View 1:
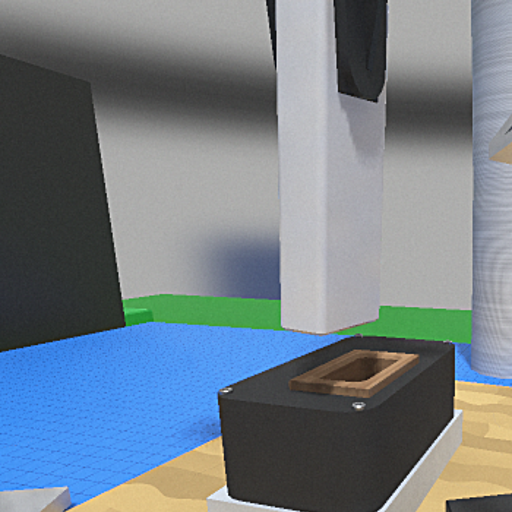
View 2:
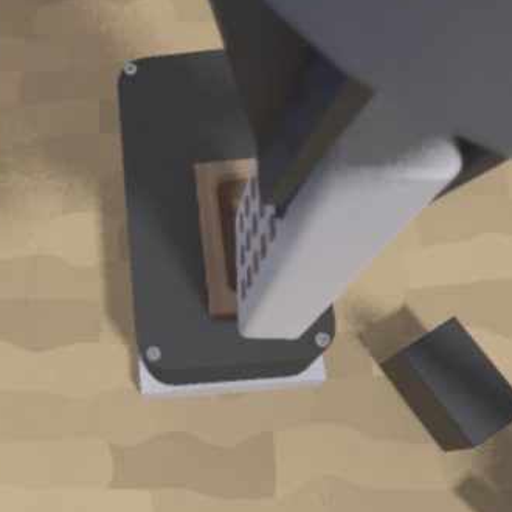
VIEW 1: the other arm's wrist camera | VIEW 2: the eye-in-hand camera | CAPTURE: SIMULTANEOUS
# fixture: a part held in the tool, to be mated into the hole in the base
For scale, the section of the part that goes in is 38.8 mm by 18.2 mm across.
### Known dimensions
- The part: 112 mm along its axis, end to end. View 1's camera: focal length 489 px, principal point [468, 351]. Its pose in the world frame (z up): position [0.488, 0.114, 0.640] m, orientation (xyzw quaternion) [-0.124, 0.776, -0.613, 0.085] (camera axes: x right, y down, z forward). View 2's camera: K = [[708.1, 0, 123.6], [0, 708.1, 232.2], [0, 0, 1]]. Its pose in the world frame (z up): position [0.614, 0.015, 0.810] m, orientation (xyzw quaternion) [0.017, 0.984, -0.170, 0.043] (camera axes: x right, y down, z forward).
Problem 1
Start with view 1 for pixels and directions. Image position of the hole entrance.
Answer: [360, 366]

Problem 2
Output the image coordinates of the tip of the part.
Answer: [333, 324]

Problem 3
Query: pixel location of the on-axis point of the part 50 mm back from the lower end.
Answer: [335, 184]

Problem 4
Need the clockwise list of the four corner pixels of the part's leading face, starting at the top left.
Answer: [282, 329], [343, 315], [377, 320], [321, 336]

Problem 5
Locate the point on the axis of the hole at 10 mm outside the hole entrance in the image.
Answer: [360, 343]

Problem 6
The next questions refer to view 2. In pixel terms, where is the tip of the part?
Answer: [267, 274]

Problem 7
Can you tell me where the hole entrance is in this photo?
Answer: [251, 231]

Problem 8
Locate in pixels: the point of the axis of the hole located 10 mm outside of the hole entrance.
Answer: [254, 221]

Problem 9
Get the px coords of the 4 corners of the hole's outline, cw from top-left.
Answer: [215, 179], [273, 173], [290, 287], [228, 292]

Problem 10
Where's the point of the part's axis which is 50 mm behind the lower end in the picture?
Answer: [301, 211]

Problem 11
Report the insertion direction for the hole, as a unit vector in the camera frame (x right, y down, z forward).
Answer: [0.09, 0.33, 0.94]

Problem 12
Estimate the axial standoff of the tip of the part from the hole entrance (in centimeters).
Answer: 2.15 cm

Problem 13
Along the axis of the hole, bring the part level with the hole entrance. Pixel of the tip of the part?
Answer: [260, 292]

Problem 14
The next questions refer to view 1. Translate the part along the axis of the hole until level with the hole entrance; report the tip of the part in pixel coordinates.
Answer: [336, 379]

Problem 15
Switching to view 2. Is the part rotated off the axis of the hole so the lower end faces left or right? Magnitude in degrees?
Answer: Left, 2.9°

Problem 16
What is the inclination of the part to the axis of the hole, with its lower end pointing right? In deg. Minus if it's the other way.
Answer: -2.9

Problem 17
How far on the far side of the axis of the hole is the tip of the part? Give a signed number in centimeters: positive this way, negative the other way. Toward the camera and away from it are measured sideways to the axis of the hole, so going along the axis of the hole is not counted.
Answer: -1.95

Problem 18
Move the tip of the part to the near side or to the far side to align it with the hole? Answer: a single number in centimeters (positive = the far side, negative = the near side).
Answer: +1.95

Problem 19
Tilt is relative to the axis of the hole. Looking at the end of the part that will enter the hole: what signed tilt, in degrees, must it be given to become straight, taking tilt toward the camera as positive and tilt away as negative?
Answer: -1.5°

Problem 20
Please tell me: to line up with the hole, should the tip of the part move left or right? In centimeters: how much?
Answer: Left, 0.83 cm

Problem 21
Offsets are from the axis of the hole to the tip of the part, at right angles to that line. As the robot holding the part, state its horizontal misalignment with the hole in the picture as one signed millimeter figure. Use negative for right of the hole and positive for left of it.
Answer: -8.3 mm

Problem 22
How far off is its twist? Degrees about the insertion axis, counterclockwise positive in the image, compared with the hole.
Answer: -5.6

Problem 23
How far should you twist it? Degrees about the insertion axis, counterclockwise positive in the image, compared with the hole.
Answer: +5.6

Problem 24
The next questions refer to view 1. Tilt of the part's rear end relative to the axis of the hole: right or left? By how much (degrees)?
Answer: Right, 3.0°

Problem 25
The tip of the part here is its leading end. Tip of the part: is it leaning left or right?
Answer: Left.
